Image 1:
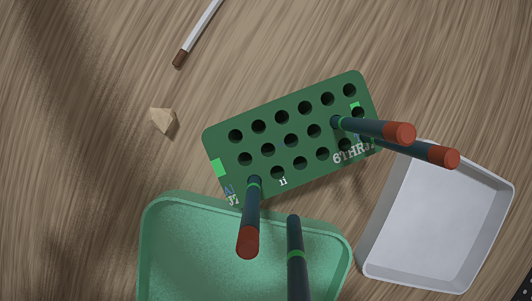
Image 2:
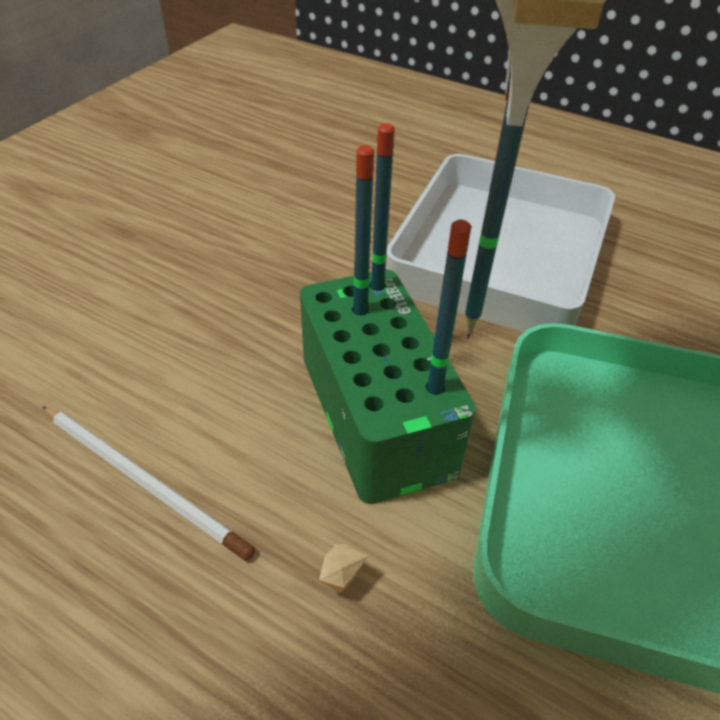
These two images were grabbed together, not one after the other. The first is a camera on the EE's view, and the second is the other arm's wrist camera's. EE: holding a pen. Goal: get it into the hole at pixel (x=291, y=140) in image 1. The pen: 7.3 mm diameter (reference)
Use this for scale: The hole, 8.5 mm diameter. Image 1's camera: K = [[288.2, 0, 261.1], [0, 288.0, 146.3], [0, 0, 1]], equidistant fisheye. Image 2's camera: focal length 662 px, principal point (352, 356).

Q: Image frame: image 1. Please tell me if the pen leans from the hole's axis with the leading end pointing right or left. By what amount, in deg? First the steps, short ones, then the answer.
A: Leading end at (292, 209)
50 mm back along its center line: (295, 249)
If it were straight, that would be at (304, 250)
The difference has a component of 8.7 px left
At about 2.42 px/mm, that's 8.7 / 2.42 = 3.6 mm
Its rear end leans asin(3.6 / 50) = 4° that way, so its leading end points right
So: Right, 4°
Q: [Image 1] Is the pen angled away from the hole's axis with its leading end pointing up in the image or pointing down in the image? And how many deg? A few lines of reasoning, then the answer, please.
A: Leading end at (292, 209)
50 mm back along its center line: (295, 249)
If it were straight, that would be at (304, 250)
The difference has a component of 0.6 px up in the image
At about 2.12 px/mm, that's 0.6 / 2.12 = 0.3 mm
Its rear end leans asin(0.3 / 50) = 0° that way
So: 0°
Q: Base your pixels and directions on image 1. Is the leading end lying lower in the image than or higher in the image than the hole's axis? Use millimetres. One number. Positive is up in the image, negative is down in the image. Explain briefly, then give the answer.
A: Leading end at (292, 209), hole at (291, 140)
Gap along the axis ≈ 9.6 mm
Pushed straight in, it lands at (290, 204)
Its miss has a component of 64.1 px down in the image
Scale that way ≈ 1.65 px/mm
Offset = 64.1 / 1.65 = 38.8 mm
So: -38.8
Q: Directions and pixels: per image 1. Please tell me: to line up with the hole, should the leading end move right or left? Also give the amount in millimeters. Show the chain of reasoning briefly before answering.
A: Leading end at (292, 209), hole at (291, 140)
Gap along the axis ≈ 9.6 mm
Pushed straight in, it lands at (290, 204)
Its miss has a component of 0.8 px right
Scale that way ≈ 1.68 px/mm
Offset = 0.8 / 1.68 = 0.5 mm
So: Left, 0.5 mm
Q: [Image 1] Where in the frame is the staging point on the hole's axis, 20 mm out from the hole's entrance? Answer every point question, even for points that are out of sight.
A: (295, 144)
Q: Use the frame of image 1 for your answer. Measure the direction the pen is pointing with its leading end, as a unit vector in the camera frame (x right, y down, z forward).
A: [0.07, -0.12, 0.99]
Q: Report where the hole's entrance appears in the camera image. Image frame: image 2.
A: (381, 349)
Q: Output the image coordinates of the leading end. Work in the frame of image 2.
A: (467, 338)
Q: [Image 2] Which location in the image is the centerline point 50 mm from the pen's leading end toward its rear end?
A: (485, 256)
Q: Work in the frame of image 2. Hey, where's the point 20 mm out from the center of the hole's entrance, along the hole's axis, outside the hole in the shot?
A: (383, 318)
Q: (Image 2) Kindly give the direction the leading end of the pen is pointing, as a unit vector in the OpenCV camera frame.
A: [0.00, 0.63, 0.78]
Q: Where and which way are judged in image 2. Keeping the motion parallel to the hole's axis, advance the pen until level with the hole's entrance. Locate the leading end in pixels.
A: (465, 353)
